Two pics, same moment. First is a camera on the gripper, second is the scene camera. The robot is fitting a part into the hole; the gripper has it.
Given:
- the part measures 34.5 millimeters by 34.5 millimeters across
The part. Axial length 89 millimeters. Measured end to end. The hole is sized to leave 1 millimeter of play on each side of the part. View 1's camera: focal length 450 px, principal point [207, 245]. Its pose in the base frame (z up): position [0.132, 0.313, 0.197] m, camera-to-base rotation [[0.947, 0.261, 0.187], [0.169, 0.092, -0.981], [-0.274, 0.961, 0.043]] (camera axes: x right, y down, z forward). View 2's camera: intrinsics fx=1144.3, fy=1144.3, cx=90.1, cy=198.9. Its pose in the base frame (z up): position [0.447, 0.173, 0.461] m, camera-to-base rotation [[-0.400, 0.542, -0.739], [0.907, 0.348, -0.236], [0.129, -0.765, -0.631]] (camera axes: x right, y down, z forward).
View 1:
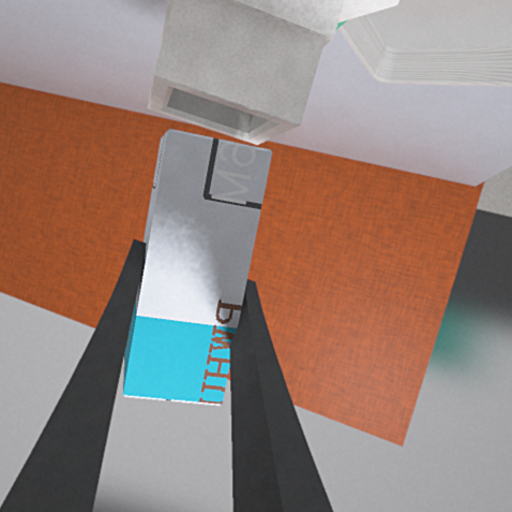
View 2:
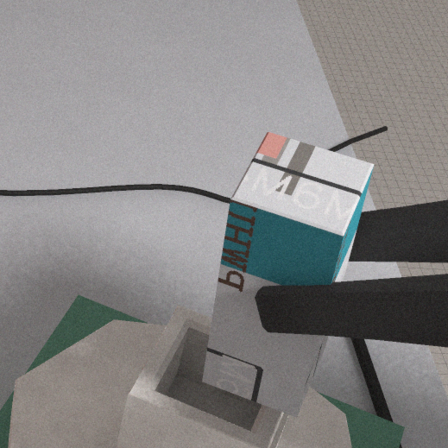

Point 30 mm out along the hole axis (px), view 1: [193, 191]
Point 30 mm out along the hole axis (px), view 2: [236, 315]

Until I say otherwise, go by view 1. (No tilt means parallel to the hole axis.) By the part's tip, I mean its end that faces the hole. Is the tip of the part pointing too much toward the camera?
Yes

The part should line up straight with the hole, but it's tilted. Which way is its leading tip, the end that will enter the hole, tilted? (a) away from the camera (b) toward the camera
b
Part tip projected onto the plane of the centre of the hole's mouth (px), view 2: [256, 388]

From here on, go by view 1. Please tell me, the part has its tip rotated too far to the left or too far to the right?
Too far to the left.

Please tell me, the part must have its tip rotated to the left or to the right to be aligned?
To the right.
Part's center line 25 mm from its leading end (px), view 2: [274, 319]
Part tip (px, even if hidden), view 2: [264, 365]
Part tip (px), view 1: [212, 142]

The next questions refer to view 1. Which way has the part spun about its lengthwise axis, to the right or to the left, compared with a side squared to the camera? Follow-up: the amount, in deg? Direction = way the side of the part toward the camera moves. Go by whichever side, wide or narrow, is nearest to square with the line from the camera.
9 deg right
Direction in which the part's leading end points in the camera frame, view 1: [0.18, -0.98, -0.12]
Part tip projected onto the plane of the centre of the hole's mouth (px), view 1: [221, 108]
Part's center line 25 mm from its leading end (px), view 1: [199, 212]
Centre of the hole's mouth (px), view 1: [214, 116]

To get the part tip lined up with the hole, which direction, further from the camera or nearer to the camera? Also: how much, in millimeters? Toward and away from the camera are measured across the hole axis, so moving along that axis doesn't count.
14.3 mm further

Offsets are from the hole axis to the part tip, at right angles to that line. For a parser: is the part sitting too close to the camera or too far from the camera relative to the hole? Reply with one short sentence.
It is too close to the camera.
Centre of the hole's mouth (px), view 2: [219, 373]

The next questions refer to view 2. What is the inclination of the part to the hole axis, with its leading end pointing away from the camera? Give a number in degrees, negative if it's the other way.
6

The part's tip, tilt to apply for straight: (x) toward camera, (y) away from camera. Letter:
x

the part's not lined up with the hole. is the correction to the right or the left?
to the left

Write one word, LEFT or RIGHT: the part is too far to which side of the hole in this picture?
RIGHT
